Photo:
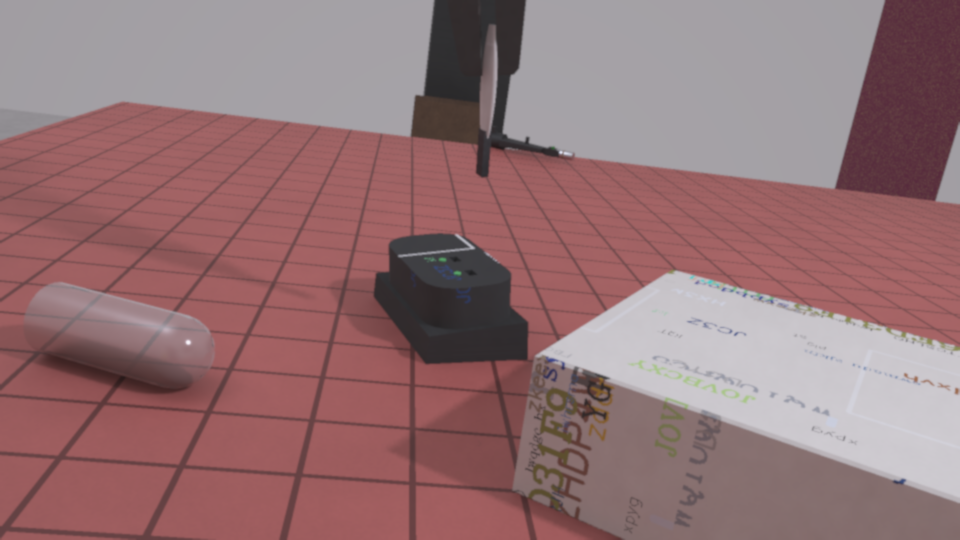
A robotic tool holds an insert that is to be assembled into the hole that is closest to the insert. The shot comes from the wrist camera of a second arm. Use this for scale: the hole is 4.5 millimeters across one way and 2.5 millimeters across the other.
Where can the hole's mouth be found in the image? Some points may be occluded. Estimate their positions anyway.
(470, 272)
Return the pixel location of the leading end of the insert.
(482, 175)
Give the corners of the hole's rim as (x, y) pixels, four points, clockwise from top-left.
(463, 270), (471, 269), (477, 274), (469, 275)
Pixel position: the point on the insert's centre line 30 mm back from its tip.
(490, 61)
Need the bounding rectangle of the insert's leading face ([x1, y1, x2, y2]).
[475, 173, 488, 177]
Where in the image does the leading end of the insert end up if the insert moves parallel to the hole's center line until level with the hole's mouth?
(479, 275)
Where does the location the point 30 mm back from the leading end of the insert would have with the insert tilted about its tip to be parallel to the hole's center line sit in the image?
(484, 61)
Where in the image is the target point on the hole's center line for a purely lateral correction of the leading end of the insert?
(472, 173)
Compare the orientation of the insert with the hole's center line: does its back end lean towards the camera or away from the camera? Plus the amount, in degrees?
towards, 2°
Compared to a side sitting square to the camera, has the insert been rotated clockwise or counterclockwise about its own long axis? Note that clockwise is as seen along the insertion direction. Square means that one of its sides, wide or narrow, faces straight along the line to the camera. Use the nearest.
counterclockwise
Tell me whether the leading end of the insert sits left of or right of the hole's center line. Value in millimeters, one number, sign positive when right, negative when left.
2.5
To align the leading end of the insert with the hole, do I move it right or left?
left
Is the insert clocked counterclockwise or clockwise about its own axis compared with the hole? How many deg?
Hard to tell from this view: somewhere between 5° clockwise and 27° counterclockwise. I'd look again from closer, or from another side.
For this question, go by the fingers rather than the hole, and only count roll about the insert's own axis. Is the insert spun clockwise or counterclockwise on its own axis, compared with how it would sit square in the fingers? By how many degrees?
Hard to tell from this view: somewhere between 7° counterclockwise and 38° counterclockwise. A closer look or another angle would help.
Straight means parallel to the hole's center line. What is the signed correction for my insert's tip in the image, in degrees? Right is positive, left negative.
2°
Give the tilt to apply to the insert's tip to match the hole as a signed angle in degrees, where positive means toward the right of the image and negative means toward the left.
+2°
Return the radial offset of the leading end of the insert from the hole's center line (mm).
3.3 mm
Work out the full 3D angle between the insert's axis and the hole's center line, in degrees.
3°
